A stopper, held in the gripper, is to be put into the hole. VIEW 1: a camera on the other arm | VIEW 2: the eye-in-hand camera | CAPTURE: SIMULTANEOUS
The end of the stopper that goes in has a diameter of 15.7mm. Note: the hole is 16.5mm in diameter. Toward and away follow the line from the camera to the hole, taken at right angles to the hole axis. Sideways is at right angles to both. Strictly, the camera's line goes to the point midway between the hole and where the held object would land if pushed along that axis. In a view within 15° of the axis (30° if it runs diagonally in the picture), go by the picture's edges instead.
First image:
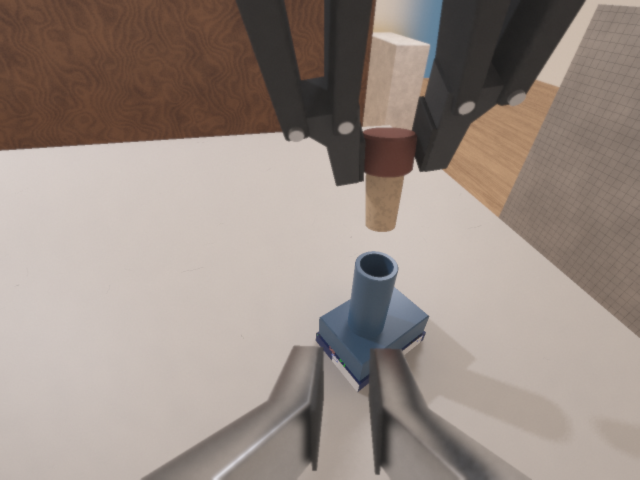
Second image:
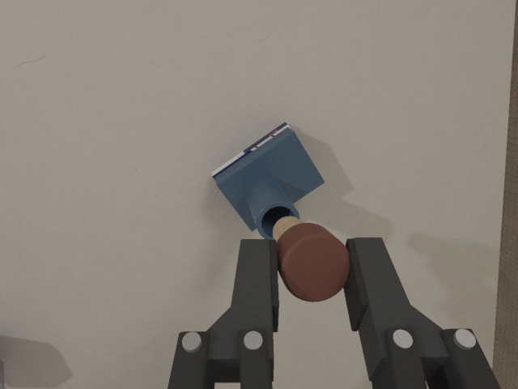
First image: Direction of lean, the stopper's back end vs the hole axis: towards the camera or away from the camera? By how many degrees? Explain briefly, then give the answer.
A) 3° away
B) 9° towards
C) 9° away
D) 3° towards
If it were straight, the stopper would be seen about 54° from end-on
It's seen about 63° from end-on
Its back end leans 63 - 54 = 9° away from the camera, so its tip points towards the camera
Answer: C

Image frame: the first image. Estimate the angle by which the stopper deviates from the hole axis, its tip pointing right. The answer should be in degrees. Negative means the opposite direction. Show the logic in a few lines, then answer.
Tip at (380, 224)
30 mm back along its center line: (386, 159)
If it were straight, that would be at (391, 164)
The difference has a component of 5.8 px left
At about 2.53 px/mm, that's 5.8 / 2.53 = 2.3 mm
Its back end leans asin(2.3 / 30) = 4° that way, so its tip points right
Answer: 4

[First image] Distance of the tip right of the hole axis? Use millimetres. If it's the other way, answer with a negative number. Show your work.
Tip at (380, 224), hole at (376, 265)
Gap along the axis ≈ 20.7 mm
Pushed straight in, it lands at (374, 258)
Its miss has a component of 3.6 px left
Scale that way ≈ 2.07 px/mm
Offset = 3.6 / 2.07 = 1.7 mm
Answer: -1.7

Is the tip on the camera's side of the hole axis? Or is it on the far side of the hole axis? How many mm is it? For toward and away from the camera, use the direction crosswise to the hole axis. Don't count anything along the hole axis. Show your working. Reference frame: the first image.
The first image: tip at (380, 224), hole at (376, 265)
The second image: tip at (288, 232), hole at (278, 222)
Let g be the gap along the axis, d the offset away from the first image's camera, and s the offset to the right in the first image
s ≈ -1.8 mm
In the first image it looks 18.2 mm out along the axis: 0.73 g + 0.68 d + 0.01 s = 18.2
In the second image it looks 5.5 mm out along the axis: 0.45 g - 0.64 d + 0.62 s = 5.5
Solving: g = 20.9 mm, d = 4.4 mm
Answer: 4.4 mm to the far side
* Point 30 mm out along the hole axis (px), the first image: (386, 214)
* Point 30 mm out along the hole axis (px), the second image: (294, 253)
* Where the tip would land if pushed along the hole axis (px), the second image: (278, 213)
